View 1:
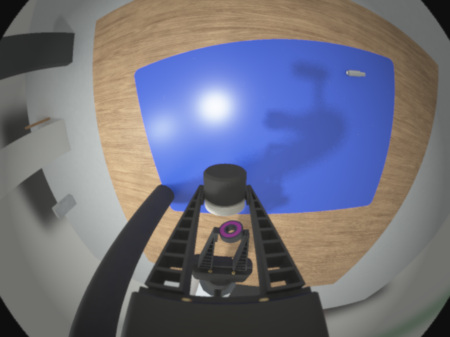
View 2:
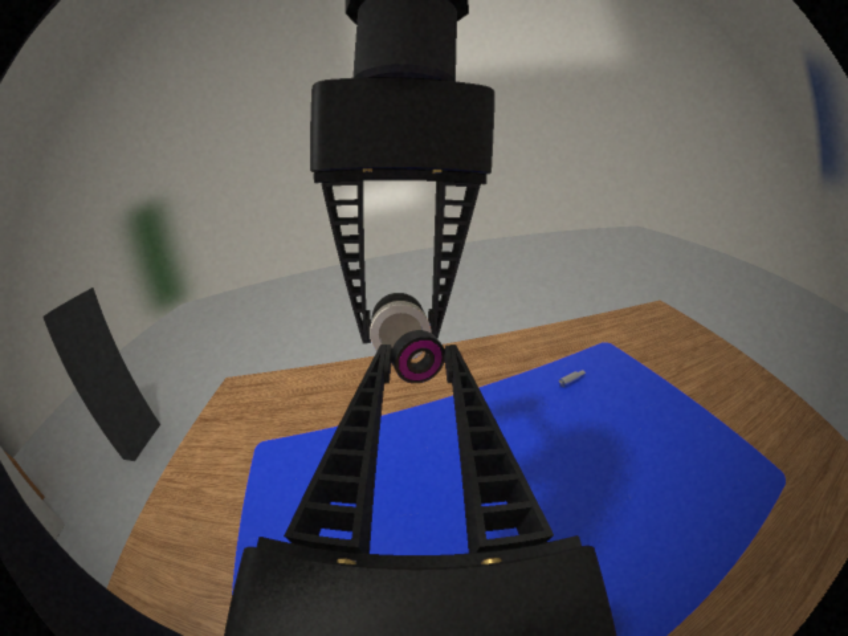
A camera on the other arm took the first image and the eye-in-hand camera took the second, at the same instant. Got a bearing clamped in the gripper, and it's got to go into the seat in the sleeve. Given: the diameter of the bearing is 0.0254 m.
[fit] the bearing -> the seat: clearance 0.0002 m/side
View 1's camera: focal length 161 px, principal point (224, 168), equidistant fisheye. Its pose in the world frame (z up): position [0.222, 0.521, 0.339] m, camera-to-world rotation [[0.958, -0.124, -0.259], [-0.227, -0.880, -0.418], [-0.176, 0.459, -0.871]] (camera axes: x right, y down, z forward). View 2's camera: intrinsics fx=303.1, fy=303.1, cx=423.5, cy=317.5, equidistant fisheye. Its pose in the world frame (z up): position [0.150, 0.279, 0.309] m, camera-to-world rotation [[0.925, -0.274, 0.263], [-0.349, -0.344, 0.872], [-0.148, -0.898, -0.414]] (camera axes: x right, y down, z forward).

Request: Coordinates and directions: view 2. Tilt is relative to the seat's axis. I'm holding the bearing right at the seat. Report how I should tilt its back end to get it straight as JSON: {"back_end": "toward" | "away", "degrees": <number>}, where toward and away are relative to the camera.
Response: {"back_end": "toward", "degrees": 6}
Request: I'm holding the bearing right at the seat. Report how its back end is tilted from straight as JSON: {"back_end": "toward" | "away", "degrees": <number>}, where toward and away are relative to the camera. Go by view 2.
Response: {"back_end": "away", "degrees": 6}
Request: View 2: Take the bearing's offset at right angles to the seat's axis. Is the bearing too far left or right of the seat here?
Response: right
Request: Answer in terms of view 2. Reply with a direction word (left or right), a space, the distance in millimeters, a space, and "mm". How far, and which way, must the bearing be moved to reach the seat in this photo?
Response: left 5.6 mm
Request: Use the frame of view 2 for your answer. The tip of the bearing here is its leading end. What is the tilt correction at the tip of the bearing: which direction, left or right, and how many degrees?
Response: Right, 12°
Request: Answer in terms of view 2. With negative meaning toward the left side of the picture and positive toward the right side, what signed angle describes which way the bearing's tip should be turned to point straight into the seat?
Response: +12°
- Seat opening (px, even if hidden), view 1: (224, 204)
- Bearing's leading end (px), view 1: (230, 228)
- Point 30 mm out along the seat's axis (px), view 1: (224, 228)
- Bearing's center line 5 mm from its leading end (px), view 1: (231, 232)
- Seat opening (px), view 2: (400, 334)
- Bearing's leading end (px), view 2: (415, 353)
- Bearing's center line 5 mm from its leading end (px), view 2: (419, 358)
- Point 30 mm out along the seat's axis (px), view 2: (404, 355)
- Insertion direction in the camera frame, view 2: [-0.13, -0.30, 0.95]
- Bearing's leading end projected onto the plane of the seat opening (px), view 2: (410, 332)
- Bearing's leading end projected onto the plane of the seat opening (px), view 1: (231, 204)
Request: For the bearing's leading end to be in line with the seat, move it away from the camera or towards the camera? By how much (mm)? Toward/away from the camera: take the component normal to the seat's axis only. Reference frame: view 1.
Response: 0.6 mm away
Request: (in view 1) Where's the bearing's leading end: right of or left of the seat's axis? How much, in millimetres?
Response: 5.6 mm right
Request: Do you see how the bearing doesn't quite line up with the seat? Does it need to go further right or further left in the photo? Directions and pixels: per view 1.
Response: It needs to go further left.
